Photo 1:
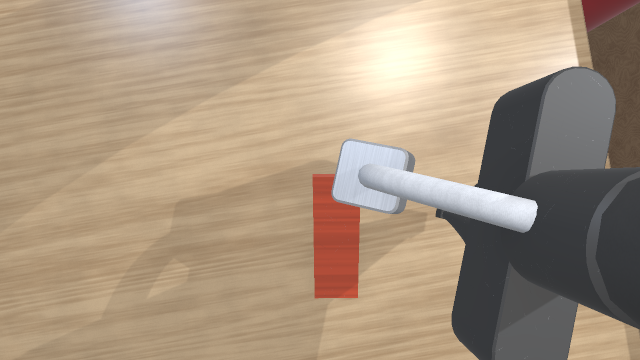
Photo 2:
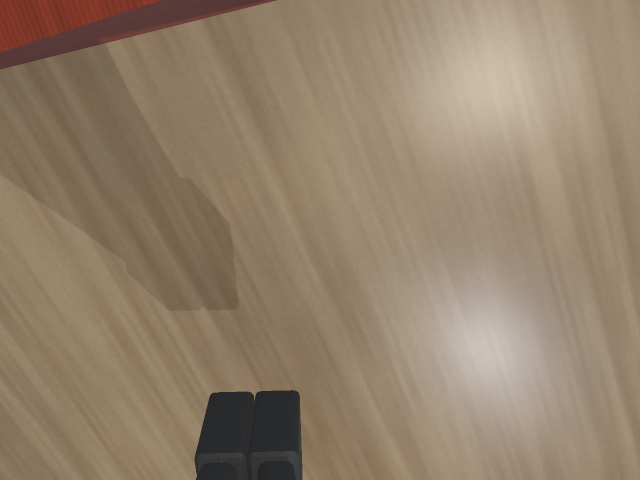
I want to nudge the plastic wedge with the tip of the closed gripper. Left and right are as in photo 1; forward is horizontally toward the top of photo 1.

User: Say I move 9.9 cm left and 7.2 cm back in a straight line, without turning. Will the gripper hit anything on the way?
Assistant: No
